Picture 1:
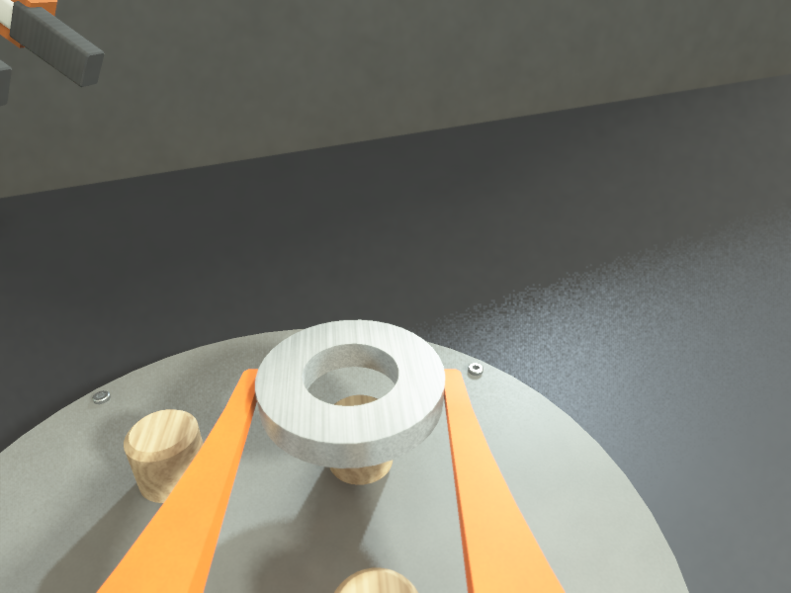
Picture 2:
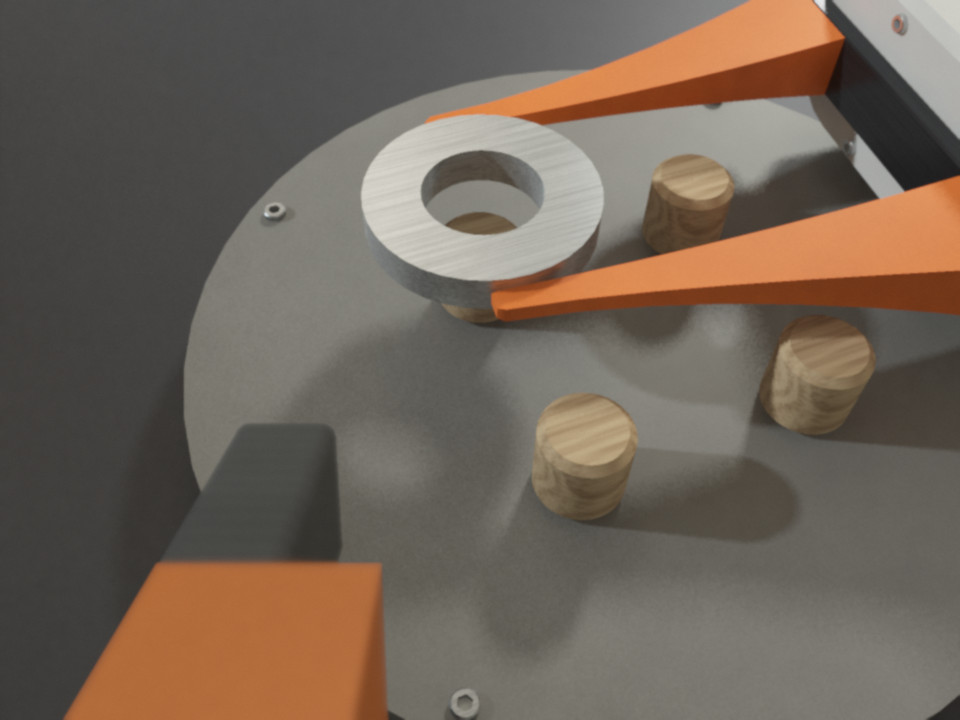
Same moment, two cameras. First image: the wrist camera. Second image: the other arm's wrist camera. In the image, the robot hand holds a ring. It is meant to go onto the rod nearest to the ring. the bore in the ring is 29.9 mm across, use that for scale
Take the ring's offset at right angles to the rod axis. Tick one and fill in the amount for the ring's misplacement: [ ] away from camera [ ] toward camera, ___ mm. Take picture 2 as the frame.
Toward camera, 1.8 mm
